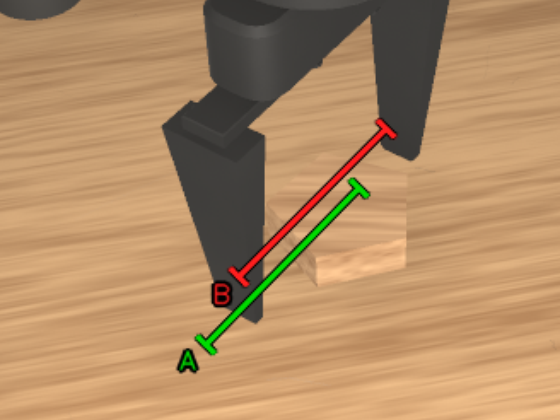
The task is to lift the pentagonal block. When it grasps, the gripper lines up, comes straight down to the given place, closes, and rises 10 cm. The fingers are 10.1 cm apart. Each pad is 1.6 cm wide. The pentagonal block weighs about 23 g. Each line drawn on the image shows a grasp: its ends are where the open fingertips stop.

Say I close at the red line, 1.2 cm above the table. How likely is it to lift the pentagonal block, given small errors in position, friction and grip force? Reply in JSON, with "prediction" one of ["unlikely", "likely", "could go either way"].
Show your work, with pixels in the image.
Open fingertips: (238, 276) and (386, 128)
Way in: clear.
The fingers overlap it by 0.5 cm from their tips.
Width at the pads: 4.8 cm
Once gripped, the pads press on it about 20° from head-on.
Weight: about 23 g
Center of mass: (344, 218), 1.3 cm horizontally from the middle of where it's gripped
The pads can hold that.
Answer: {"prediction": "likely"}
